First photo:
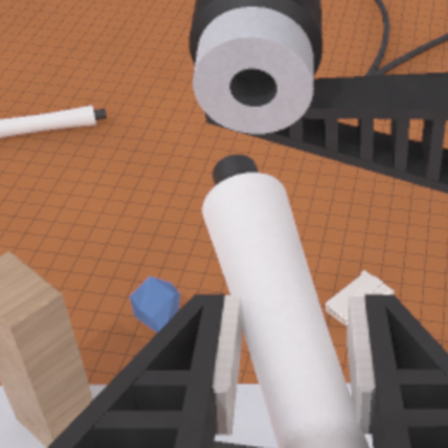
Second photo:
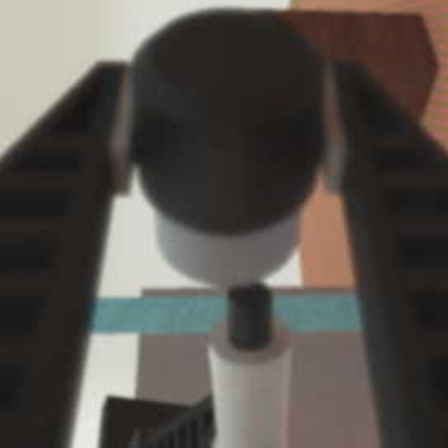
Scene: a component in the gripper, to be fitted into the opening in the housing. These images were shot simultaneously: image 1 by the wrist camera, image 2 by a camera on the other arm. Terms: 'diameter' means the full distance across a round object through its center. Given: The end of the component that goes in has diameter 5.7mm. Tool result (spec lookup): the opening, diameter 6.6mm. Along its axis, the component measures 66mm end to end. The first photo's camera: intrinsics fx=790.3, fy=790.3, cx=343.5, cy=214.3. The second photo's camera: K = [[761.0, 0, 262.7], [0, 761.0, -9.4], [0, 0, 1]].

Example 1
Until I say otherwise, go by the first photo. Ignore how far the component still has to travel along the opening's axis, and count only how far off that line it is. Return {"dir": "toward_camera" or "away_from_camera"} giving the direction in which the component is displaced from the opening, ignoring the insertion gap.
{"dir": "away_from_camera"}

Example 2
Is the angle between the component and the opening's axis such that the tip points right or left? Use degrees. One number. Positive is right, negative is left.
-16

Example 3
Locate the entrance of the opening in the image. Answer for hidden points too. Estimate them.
(253, 88)

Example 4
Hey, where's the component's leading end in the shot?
(234, 170)

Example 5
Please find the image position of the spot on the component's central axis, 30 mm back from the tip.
(297, 367)

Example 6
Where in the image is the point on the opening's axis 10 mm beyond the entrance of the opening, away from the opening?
(250, 136)

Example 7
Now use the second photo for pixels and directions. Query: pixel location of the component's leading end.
(249, 292)

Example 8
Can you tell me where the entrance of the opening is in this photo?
(228, 227)

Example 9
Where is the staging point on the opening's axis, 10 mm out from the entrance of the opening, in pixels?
(227, 287)

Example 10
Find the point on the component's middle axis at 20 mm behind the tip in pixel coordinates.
(251, 428)

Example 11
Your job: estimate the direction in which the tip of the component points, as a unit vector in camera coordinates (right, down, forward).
[-0.01, -0.97, -0.24]

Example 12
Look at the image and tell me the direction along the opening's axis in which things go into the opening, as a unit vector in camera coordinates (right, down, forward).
[0.03, -0.87, -0.49]

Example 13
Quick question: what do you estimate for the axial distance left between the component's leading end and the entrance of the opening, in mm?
13.4 mm

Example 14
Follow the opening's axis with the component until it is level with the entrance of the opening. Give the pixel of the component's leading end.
(251, 212)

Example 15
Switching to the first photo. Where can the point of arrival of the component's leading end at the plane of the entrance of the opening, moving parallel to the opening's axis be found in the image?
(239, 103)

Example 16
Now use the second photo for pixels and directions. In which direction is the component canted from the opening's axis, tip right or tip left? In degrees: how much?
Left, 2 deg

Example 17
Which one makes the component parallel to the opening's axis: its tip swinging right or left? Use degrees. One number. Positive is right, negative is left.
2
